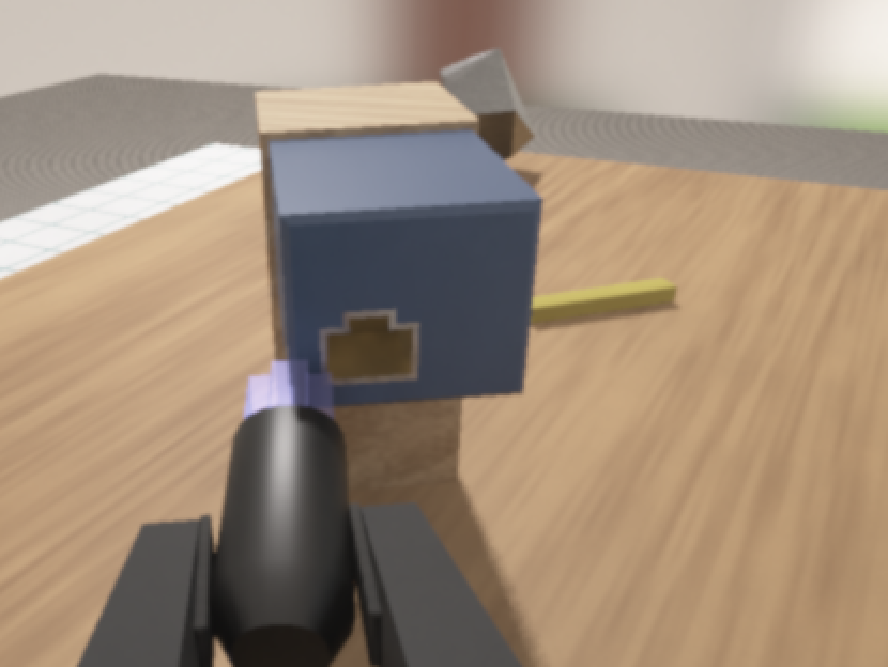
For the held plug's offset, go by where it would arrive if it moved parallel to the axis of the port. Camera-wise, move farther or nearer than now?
Nearer

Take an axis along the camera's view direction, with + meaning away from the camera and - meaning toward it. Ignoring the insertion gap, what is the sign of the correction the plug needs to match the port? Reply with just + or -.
-

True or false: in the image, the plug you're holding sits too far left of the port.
True

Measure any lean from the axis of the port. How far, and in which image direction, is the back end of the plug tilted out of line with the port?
4.3° to the left

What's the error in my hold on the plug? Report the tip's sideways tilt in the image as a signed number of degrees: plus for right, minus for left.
4.3°
